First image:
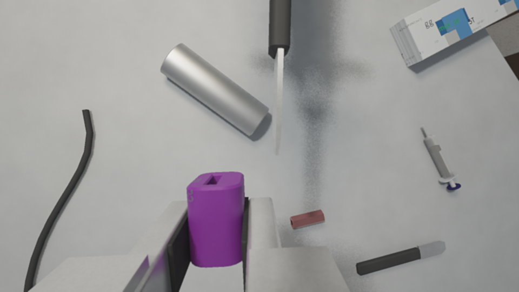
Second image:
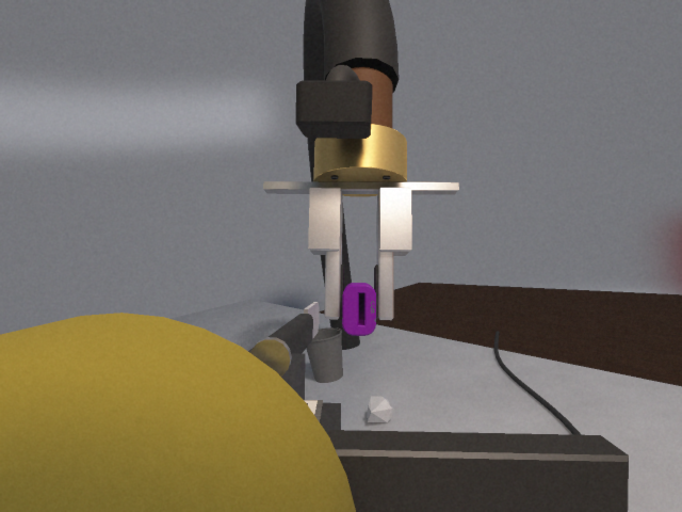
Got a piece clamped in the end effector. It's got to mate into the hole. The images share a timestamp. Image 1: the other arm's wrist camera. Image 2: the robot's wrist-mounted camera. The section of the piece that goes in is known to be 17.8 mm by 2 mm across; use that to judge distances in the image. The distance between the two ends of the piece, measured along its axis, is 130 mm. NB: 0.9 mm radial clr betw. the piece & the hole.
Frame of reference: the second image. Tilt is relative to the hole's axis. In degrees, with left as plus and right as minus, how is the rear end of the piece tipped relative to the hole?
+3.2°
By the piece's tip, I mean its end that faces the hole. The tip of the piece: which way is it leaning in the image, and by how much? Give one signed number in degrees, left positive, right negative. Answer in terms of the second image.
-3.2°
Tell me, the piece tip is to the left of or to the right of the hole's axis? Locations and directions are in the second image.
Left
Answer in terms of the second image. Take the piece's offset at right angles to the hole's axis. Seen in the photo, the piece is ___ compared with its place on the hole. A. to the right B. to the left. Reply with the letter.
B
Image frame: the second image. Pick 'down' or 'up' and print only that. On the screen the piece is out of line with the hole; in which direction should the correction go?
up
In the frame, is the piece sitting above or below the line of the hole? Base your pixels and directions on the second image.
Below
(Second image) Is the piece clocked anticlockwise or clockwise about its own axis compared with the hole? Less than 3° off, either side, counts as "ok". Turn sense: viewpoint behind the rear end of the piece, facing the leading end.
ok
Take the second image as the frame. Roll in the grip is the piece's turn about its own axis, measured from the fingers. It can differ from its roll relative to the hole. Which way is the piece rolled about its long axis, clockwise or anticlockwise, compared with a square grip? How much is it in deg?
0.0°
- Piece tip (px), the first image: [275, 154]
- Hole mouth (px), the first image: [214, 178]
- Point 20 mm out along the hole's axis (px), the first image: [211, 129]
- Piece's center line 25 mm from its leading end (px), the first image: [277, 94]
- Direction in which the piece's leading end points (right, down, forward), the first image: [-0.02, 1.00, 0.06]
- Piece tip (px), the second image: [318, 315]
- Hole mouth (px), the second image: [361, 309]
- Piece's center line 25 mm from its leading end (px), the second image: [311, 322]
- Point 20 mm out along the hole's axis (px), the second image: [362, 313]
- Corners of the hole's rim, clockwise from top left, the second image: [358, 293], [365, 293], [364, 325], [358, 325]
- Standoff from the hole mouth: 8.8 mm
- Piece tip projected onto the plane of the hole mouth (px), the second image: [319, 313]
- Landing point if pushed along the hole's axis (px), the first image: [276, 175]
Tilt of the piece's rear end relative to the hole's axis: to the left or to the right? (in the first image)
Right
